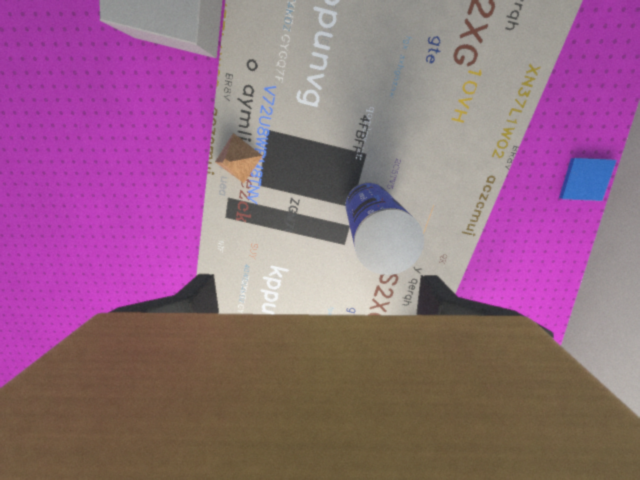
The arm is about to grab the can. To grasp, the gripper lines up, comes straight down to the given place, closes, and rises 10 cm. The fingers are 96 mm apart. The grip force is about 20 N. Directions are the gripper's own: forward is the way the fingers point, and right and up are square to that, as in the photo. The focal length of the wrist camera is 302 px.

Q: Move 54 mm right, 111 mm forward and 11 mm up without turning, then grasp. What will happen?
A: It's held firmly, and lifts cleanly.

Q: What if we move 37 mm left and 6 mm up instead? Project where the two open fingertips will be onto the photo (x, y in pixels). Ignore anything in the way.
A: (138, 281) and (339, 282)

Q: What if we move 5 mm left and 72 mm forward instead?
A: (245, 242) and (381, 242)

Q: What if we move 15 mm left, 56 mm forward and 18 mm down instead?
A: (226, 275) and (369, 276)

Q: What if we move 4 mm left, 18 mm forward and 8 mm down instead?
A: (222, 288) and (399, 290)

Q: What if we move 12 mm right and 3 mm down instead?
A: (242, 299) and (442, 300)

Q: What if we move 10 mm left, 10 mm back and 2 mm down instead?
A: (188, 309) and (401, 310)

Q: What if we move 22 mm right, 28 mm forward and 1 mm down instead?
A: (273, 270) and (444, 271)

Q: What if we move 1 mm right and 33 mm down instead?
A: (226, 349) and (413, 351)
